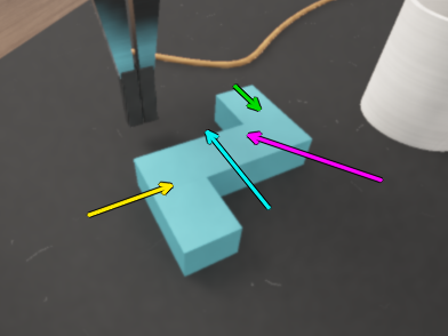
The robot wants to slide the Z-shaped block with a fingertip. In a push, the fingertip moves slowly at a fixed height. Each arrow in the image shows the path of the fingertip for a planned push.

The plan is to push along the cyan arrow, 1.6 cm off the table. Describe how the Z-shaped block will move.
It slides along with almost no turn.
